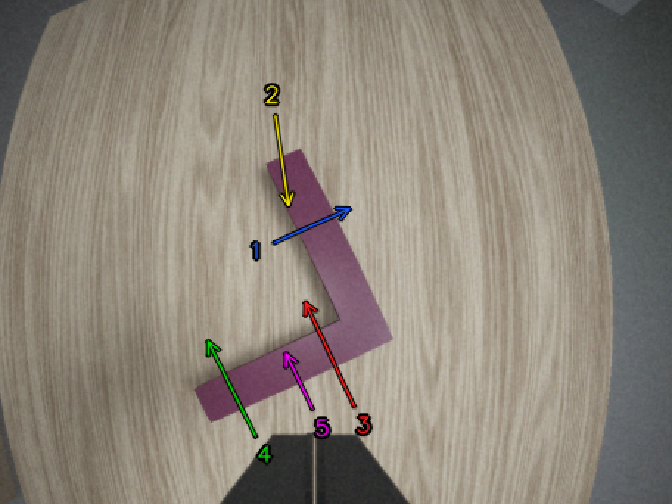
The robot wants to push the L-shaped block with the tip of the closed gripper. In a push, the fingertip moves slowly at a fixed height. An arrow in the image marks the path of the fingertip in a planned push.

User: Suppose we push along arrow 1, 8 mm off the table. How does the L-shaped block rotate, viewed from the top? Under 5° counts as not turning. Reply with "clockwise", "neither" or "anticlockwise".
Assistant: clockwise
